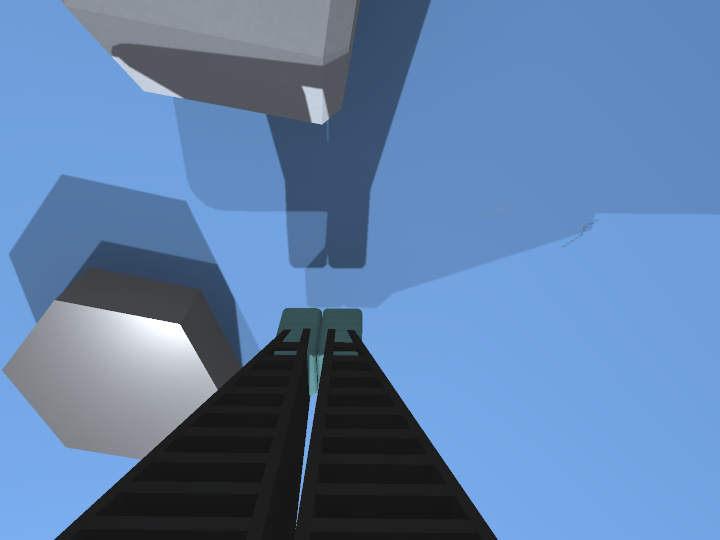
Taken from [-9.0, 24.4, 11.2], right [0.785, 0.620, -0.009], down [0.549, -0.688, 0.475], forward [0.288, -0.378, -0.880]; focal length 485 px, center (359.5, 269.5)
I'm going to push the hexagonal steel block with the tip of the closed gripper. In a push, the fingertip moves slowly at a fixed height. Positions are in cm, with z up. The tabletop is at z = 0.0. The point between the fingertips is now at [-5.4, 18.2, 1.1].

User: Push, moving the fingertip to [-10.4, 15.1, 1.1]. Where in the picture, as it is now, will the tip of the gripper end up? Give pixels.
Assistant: [88, 307]

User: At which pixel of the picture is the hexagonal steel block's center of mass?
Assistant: [131, 370]

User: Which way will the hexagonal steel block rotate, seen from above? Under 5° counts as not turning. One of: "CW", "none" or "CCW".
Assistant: CCW
